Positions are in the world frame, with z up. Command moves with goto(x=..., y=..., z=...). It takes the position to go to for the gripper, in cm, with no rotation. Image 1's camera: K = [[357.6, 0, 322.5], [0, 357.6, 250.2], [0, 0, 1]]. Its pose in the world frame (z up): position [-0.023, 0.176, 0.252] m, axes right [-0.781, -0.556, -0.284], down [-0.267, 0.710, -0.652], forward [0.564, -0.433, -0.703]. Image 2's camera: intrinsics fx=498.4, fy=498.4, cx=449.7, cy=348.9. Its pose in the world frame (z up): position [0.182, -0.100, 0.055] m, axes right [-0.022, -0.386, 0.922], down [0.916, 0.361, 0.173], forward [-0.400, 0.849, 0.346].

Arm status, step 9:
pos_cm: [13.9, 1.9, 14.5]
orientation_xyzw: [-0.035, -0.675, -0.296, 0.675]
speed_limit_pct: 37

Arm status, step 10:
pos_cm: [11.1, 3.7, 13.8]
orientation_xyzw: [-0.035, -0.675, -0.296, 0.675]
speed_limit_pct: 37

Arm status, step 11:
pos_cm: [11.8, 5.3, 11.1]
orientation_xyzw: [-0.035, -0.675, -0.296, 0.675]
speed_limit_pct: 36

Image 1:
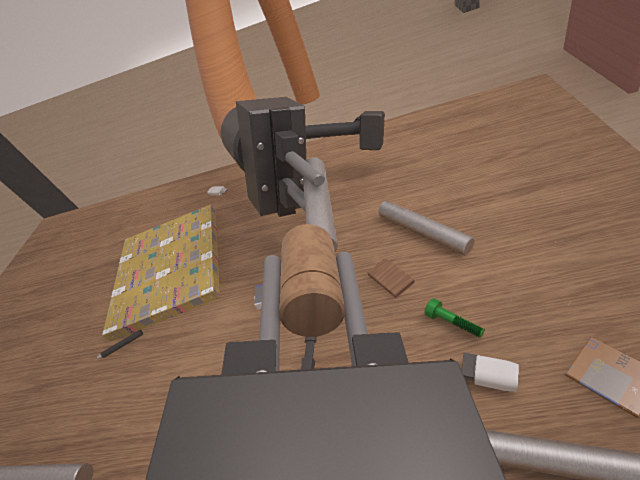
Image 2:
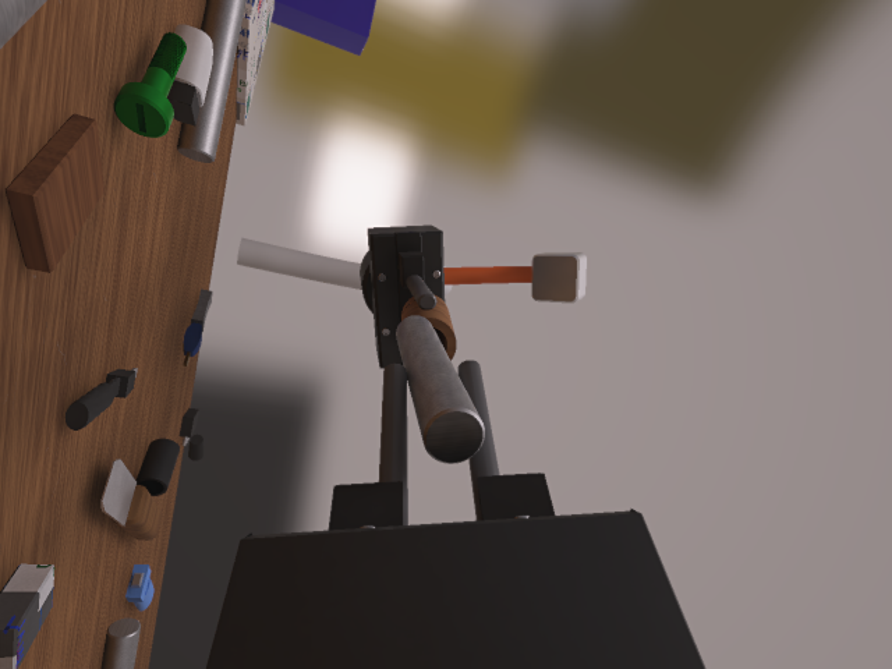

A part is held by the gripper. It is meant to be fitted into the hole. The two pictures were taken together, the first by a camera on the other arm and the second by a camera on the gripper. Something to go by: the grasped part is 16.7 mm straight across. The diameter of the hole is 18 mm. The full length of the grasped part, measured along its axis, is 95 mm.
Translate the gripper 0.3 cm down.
goto(x=11.8, y=5.3, z=10.8)
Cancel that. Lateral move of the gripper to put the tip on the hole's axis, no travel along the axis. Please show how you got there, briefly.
Now at [11.8, 5.3, 11.1]
Move by [0.6, 0.3, 0.8]
x: 11.8 + 0.6 = 12.4
y: 5.3 + 0.3 = 5.6
z: 11.1 + 0.8 = 11.9
Final answer: goto(x=12.4, y=5.6, z=11.9)
